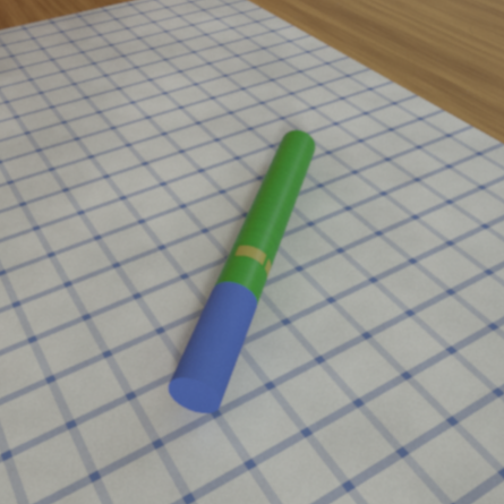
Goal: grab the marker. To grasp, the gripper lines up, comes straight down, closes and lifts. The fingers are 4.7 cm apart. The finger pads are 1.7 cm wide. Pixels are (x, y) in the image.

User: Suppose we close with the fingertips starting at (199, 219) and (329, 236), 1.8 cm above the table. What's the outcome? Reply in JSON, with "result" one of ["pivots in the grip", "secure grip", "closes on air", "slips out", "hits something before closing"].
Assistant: {"result": "closes on air"}
